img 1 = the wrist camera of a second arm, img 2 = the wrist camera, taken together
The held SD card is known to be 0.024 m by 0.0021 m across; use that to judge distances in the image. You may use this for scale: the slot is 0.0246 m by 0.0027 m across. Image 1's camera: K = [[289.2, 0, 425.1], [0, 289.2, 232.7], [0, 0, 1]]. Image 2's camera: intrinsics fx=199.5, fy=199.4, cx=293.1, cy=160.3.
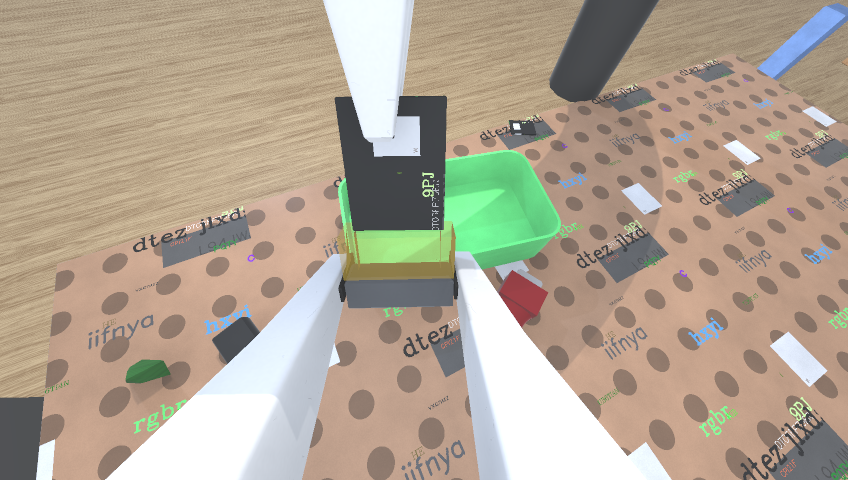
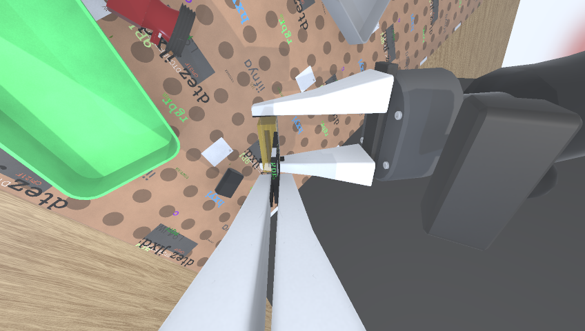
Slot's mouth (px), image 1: [397, 229]
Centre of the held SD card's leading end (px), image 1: [398, 228]
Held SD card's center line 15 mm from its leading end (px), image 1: [395, 173]
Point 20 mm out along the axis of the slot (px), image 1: [393, 159]
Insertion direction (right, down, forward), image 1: [0.01, 0.89, 0.46]
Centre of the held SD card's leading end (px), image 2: [277, 150]
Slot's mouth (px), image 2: [269, 150]
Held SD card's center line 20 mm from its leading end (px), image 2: [276, 169]
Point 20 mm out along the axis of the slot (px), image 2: [266, 168]
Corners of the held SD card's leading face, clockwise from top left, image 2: [273, 131], [277, 131], [280, 167], [276, 167]
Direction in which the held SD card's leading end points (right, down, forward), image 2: [-0.04, -0.52, 0.85]
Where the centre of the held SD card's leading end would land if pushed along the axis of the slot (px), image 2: [277, 148]
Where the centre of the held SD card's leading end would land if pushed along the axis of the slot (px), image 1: [399, 237]
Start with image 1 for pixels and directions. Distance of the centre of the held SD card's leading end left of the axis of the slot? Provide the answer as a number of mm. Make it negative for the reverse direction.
0
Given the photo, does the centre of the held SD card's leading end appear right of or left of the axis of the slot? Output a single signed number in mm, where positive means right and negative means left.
0
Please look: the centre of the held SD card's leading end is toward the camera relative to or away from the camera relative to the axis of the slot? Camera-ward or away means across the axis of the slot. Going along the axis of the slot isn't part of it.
Toward
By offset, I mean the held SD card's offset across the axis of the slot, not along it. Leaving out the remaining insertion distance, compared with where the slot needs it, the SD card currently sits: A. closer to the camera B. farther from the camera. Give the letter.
A
